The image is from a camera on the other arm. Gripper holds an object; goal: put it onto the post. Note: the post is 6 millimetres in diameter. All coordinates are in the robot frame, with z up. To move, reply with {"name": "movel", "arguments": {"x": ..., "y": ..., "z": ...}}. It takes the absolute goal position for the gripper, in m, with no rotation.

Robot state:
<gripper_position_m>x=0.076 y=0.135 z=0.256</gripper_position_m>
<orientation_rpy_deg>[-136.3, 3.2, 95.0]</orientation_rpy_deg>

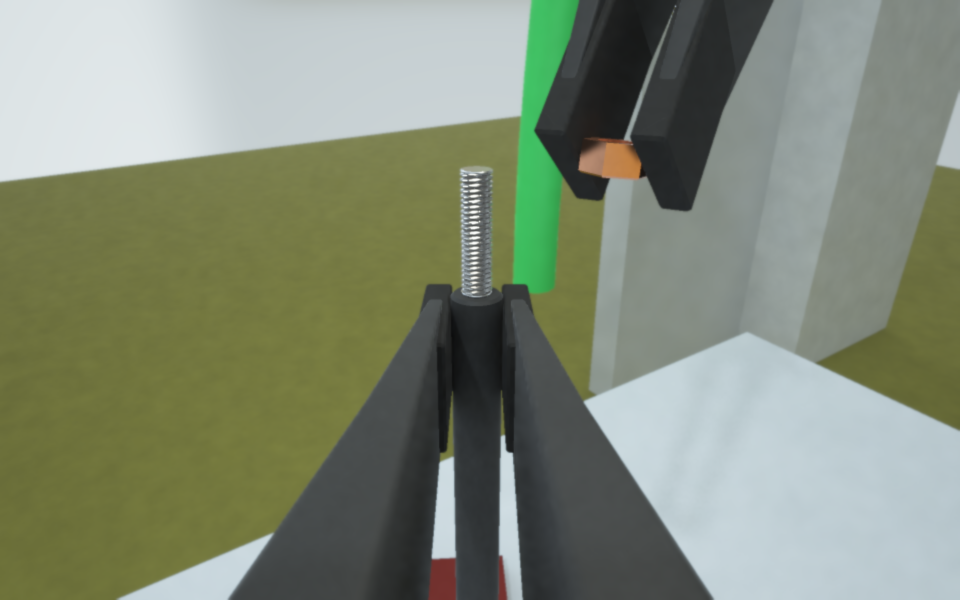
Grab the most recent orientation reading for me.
[-136.3, 3.2, 95.0]
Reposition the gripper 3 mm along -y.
{"name": "movel", "arguments": {"x": 0.076, "y": 0.132, "z": 0.256}}
